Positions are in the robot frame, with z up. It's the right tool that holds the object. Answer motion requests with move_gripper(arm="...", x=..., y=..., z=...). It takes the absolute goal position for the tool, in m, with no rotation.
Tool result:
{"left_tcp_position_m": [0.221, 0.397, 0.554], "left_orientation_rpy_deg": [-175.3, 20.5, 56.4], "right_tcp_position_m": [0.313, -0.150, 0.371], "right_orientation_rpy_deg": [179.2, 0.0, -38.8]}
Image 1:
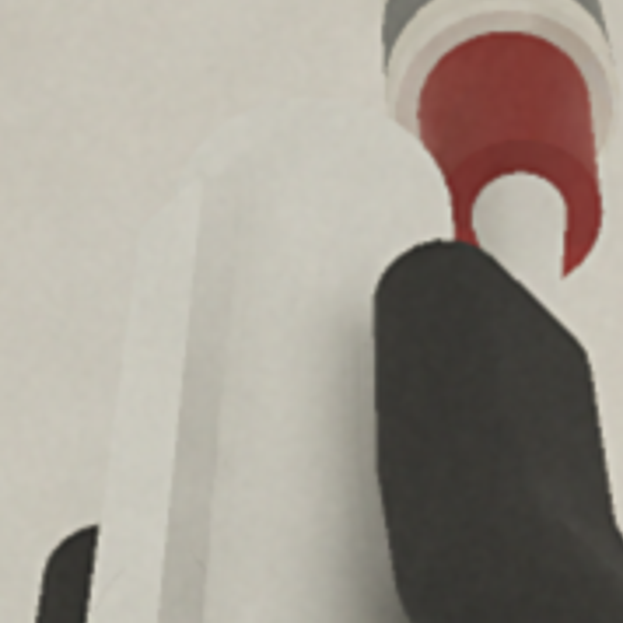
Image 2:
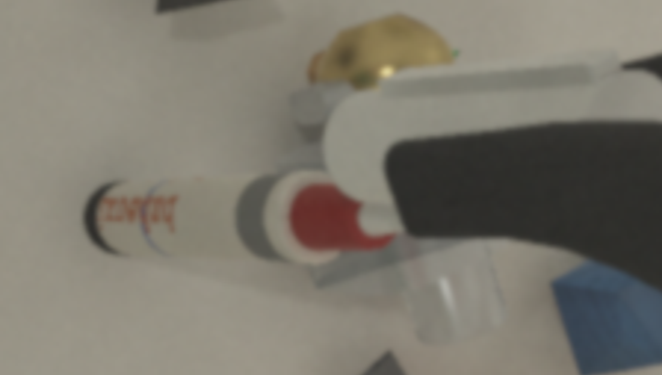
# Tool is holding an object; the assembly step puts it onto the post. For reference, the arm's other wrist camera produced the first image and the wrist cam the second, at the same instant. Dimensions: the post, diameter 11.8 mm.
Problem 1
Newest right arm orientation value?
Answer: [179.2, 0.0, -38.8]

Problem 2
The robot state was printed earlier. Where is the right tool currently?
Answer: [0.313, -0.150, 0.371]

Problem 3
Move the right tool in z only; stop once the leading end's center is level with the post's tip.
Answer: move_gripper(arm="right", x=0.313, y=-0.150, z=0.369)
